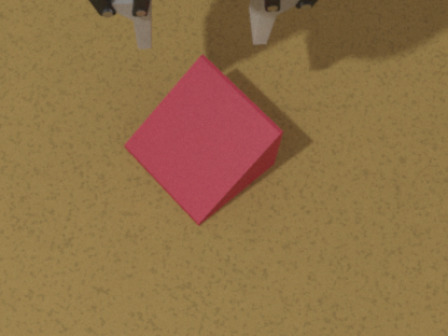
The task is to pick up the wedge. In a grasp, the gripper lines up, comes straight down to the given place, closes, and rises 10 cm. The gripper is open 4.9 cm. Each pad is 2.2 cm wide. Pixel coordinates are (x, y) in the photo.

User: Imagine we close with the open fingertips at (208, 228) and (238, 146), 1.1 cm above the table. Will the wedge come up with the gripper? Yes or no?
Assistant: No
